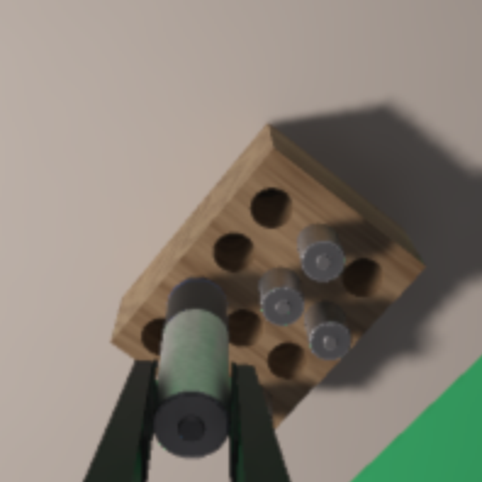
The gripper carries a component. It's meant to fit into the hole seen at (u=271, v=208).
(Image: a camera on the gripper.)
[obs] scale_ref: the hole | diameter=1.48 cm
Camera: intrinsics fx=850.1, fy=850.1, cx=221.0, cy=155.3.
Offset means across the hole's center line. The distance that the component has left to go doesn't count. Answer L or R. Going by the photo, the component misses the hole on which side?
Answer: L
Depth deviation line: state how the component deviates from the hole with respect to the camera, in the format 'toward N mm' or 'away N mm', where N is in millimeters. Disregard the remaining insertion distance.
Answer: toward 7.2 mm
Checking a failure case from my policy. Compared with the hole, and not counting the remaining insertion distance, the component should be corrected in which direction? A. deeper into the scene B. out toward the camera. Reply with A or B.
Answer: A
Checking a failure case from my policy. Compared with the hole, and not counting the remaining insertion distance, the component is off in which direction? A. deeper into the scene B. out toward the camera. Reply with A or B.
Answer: B
